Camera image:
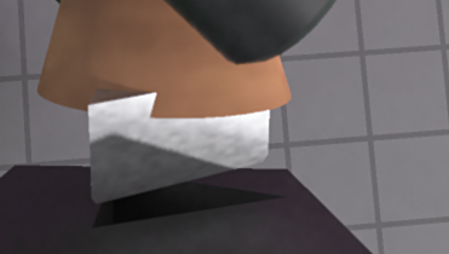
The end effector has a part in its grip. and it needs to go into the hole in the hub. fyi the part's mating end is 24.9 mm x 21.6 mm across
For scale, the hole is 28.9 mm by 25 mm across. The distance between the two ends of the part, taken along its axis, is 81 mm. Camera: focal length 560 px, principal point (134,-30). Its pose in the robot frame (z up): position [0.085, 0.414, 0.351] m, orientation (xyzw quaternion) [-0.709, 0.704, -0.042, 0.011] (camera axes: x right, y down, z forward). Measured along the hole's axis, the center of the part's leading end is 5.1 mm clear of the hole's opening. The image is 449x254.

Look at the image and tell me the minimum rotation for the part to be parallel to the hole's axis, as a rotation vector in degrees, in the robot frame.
[0, 17, -2]
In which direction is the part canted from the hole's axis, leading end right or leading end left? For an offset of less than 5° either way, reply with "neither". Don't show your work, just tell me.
neither
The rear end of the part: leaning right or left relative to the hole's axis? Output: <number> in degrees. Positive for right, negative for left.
-0.4
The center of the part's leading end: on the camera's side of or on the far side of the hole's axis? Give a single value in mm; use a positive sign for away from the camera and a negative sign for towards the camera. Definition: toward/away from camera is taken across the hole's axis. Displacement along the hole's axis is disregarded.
0
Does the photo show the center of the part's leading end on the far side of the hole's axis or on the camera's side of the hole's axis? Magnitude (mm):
0 mm
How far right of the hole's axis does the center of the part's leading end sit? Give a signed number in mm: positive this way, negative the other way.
0
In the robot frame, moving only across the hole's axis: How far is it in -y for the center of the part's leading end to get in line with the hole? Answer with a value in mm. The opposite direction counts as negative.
1
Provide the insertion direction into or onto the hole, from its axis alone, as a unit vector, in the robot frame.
[-1.00, 0.00, 0.05]
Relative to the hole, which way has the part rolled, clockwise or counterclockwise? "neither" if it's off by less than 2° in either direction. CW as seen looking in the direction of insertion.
clockwise
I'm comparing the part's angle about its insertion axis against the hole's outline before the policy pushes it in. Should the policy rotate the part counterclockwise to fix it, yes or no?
Yes.
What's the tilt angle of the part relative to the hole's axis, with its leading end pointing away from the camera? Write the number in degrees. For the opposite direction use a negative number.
17.4
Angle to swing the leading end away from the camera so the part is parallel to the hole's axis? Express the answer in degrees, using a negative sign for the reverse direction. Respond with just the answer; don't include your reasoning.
-17.4
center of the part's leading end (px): (161,157)
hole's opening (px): (165,194)
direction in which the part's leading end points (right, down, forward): [0.02, 0.98, 0.18]
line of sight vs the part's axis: 61.5°
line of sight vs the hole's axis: 75.5°
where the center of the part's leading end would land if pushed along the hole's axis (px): (161,195)
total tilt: 17.4°
